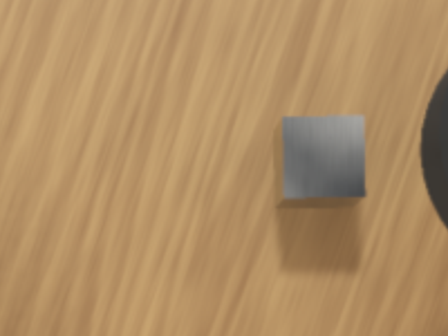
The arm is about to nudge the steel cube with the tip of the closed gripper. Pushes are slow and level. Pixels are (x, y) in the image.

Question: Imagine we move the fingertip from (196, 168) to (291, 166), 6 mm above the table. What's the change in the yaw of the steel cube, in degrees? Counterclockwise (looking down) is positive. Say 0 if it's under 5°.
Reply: 0
